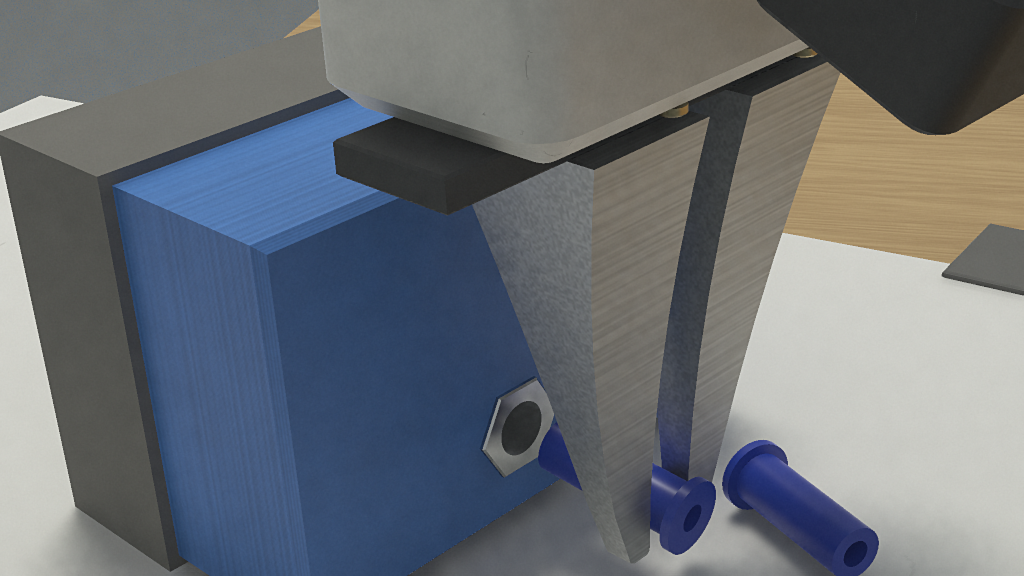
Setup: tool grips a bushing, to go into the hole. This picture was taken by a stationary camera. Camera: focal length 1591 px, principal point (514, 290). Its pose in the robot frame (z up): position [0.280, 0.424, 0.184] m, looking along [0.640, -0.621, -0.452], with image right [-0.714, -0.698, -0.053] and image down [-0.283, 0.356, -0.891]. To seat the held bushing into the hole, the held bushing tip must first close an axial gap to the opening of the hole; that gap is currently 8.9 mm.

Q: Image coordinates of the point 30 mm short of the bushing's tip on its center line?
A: (678, 510)
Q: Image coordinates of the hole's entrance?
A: (521, 428)
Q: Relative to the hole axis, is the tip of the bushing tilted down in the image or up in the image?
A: Up
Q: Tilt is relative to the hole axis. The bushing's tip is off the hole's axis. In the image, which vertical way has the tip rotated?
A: Up
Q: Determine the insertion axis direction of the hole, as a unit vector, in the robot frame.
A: [1.00, 0.00, 0.00]
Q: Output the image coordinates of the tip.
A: (556, 444)
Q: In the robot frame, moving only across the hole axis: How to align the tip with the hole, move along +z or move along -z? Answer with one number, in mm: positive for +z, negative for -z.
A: 0.5
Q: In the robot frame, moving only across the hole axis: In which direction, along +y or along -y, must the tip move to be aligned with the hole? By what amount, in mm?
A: +y, 0.7 mm
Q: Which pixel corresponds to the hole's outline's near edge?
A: (505, 420)
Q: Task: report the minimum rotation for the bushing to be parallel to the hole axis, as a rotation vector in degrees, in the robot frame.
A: [0, 7, -3]
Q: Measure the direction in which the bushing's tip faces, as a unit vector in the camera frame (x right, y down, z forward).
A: [-0.75, -0.37, 0.55]
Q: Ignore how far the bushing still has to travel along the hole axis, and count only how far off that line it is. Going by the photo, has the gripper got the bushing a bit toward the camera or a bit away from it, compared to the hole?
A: A bit away from the camera, 0.9 mm.
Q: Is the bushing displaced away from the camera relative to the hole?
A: Yes
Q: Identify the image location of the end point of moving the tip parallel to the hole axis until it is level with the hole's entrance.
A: (524, 428)
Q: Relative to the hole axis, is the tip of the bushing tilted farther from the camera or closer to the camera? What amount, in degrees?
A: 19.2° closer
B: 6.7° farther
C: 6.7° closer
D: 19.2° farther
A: C
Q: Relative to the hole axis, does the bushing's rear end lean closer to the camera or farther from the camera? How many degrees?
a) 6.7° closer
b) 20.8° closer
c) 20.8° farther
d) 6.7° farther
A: d
